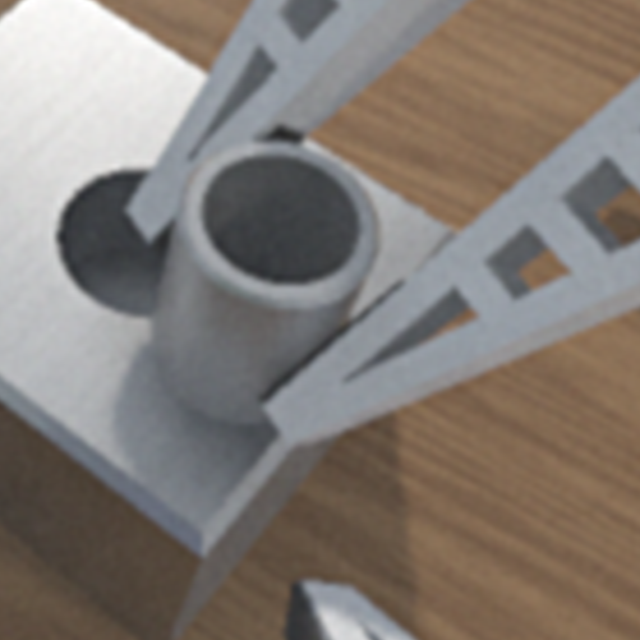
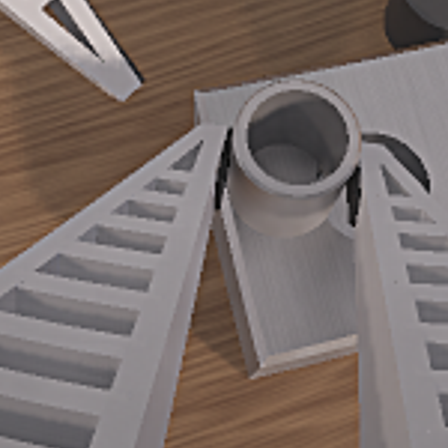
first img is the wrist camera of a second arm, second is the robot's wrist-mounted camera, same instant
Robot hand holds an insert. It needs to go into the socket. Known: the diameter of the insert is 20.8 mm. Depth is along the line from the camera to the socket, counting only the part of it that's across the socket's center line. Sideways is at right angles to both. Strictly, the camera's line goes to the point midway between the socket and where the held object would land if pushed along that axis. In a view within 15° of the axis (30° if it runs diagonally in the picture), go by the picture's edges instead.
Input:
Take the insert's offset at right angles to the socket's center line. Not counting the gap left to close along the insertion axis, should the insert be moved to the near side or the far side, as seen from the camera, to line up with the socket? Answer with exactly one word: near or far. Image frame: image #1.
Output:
far
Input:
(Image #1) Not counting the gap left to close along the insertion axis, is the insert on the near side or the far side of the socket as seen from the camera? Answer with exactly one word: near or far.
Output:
near
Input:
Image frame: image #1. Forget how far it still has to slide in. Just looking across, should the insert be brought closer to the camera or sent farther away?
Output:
farther away
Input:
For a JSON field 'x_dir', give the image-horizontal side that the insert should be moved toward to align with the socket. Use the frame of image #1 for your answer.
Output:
left
